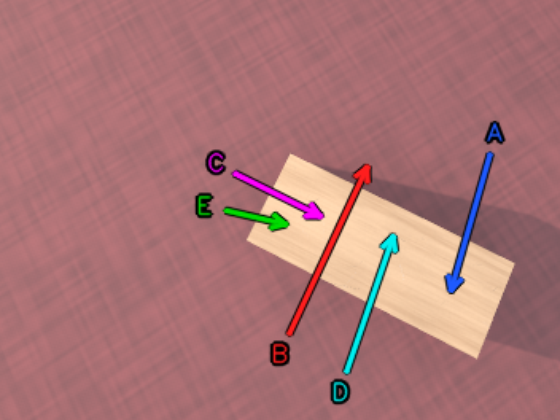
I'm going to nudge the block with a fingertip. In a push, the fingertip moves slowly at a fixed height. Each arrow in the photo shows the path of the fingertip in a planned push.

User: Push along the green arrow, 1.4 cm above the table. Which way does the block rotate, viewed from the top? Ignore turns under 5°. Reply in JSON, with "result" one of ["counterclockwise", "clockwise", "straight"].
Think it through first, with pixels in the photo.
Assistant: The push goes from [226, 210] to [285, 224].
In the photo, it goes mostly right.
The center of mass is at [380, 247].
The push's line passes through the center of mass.
Pushing right, through the center of mass, slides it with almost no turn.
Answer: {"result": "straight"}
